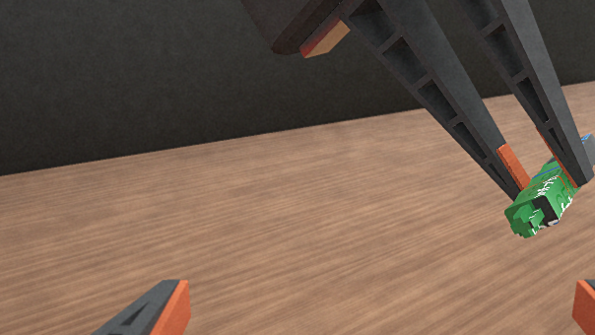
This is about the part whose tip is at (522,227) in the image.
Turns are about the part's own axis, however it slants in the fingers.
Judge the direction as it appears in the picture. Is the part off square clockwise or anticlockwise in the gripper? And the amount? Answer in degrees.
Clockwise, 5 deg
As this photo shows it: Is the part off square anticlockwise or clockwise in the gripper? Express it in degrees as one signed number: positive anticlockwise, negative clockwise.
-5
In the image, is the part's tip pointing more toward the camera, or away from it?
Toward
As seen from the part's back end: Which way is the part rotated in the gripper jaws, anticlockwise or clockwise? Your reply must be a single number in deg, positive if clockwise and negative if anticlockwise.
-5
